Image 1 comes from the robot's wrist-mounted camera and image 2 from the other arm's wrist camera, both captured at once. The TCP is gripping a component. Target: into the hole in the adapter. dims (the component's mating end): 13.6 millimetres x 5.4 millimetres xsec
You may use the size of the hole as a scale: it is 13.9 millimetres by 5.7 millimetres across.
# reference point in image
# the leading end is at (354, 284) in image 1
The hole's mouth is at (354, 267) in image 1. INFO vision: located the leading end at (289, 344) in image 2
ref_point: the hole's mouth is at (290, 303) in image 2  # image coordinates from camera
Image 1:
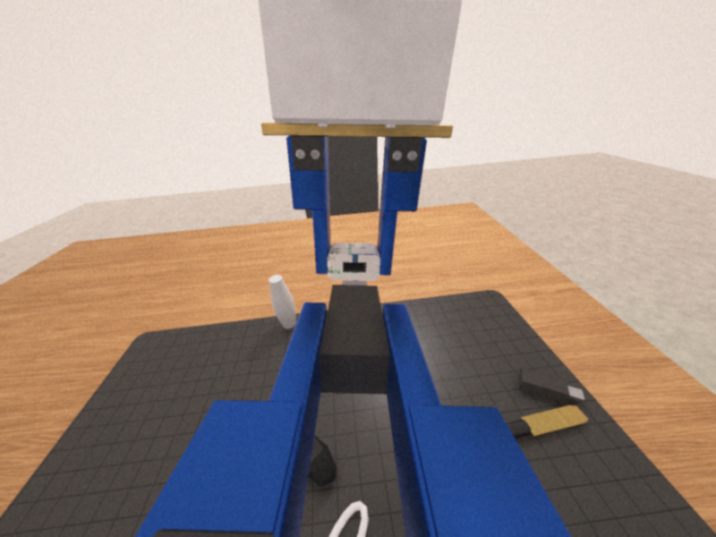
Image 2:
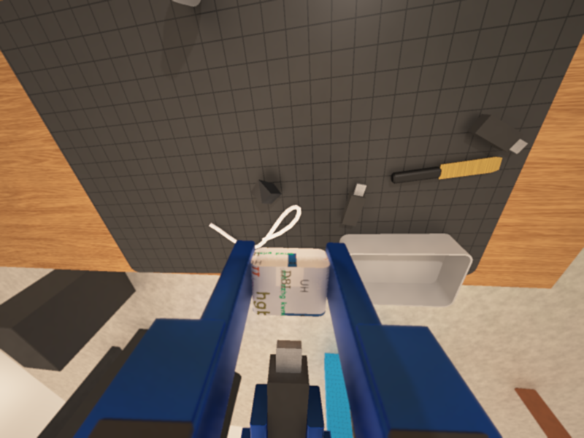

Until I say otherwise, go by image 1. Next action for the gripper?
It's lined up and straight, so push it straight in.
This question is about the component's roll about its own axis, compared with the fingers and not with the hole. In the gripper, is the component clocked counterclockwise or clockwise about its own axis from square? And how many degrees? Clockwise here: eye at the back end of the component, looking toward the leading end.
0°
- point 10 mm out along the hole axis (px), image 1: (354, 273)
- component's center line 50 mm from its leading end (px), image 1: (354, 341)
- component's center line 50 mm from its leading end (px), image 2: (287, 407)
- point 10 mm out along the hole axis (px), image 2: (289, 319)
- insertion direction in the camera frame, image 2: [0.02, -0.95, -0.31]
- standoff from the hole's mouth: 26 mm
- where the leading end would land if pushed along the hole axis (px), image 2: (290, 303)
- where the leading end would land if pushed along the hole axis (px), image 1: (354, 267)
